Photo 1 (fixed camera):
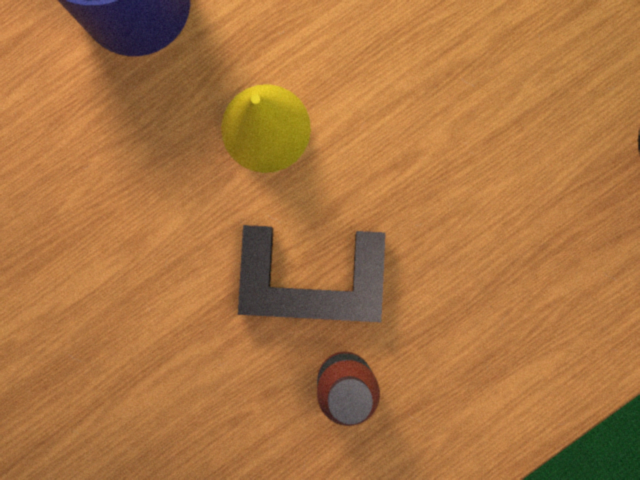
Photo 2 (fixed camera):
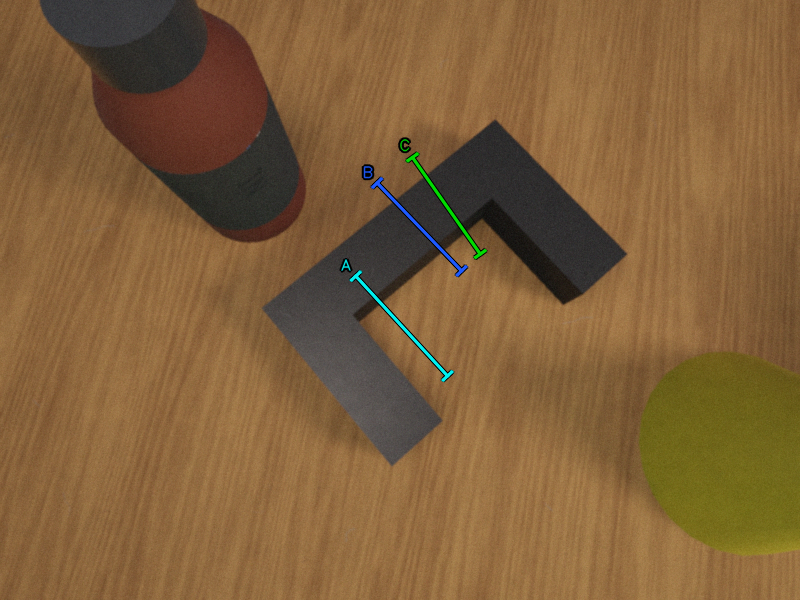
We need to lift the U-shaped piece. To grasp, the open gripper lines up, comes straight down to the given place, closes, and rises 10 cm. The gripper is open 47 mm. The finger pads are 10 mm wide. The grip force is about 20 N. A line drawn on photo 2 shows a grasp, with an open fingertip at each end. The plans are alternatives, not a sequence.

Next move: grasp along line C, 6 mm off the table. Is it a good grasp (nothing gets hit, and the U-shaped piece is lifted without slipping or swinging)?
Yes

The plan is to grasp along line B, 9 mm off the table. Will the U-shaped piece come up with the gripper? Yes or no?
Yes

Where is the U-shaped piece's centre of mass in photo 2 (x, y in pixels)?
(430, 272)
